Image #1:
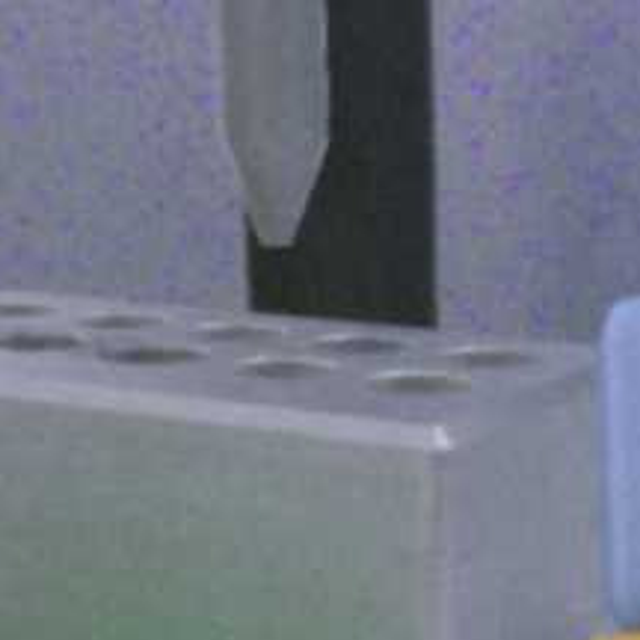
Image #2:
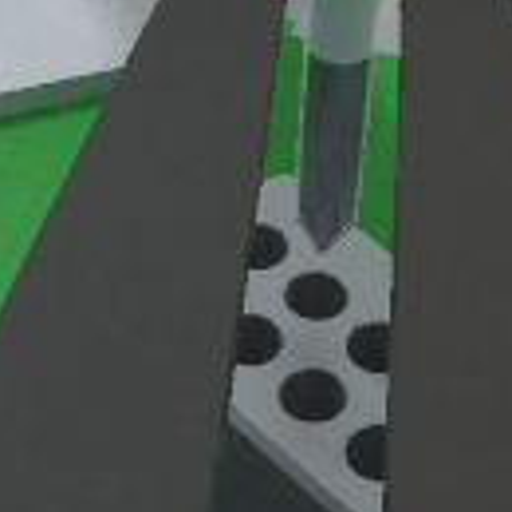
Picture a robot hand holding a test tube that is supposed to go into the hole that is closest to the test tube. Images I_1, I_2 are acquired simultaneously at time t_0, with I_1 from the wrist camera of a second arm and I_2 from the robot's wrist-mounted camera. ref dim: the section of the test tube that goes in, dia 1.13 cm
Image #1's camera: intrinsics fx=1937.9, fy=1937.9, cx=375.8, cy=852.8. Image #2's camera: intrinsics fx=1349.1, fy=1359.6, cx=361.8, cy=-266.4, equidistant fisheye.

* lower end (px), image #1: (276, 245)
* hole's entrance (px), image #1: (280, 367)
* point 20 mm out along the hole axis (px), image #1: (276, 169)
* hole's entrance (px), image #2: (316, 294)
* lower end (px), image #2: (322, 248)
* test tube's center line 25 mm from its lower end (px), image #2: (330, 157)
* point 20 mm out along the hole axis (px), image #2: (322, 223)
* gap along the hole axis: 13 mm
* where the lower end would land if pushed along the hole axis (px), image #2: (318, 292)
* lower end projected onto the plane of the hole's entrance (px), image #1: (278, 368)
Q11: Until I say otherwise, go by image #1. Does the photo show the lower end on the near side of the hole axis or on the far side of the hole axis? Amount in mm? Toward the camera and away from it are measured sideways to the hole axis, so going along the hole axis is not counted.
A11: 1 mm to the near side
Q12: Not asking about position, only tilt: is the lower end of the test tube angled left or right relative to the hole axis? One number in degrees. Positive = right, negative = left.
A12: +1
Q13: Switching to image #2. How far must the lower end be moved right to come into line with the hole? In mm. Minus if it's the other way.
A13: 0
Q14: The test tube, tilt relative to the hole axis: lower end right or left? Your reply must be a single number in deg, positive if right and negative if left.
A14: 0
